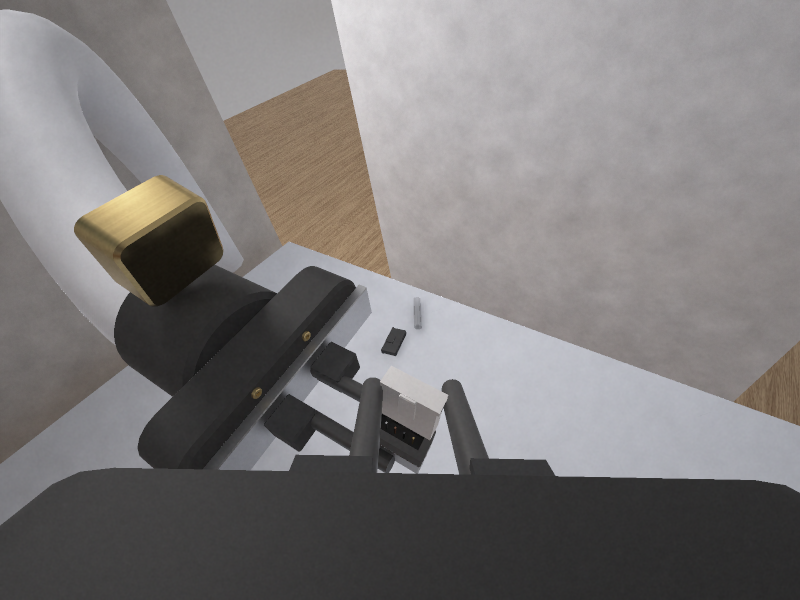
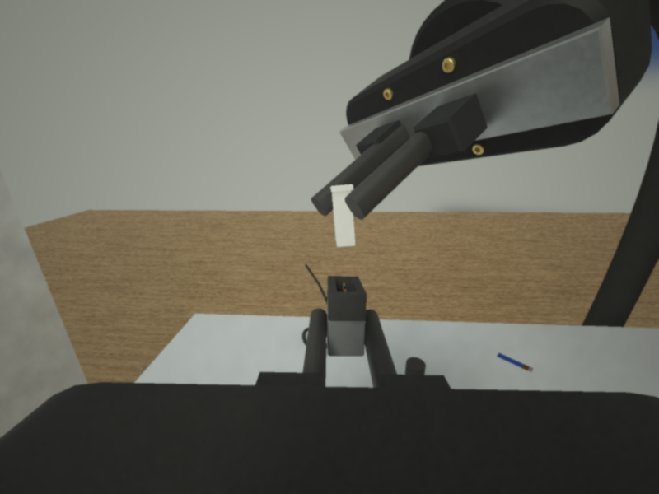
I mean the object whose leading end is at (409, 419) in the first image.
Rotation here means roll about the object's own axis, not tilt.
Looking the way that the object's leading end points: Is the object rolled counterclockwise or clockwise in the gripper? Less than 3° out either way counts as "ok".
Clockwise
